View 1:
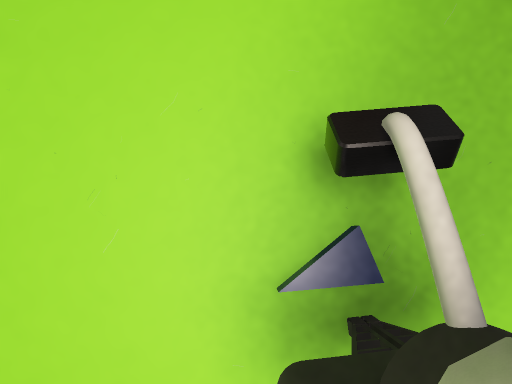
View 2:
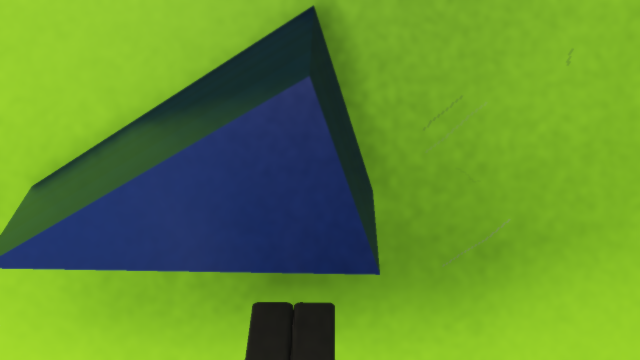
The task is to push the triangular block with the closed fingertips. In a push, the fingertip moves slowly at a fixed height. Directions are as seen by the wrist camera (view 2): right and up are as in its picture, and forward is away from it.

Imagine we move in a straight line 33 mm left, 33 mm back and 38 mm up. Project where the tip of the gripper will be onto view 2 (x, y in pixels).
(115, 165)

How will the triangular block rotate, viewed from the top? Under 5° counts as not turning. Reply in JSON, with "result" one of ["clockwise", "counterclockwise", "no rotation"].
{"result": "clockwise"}
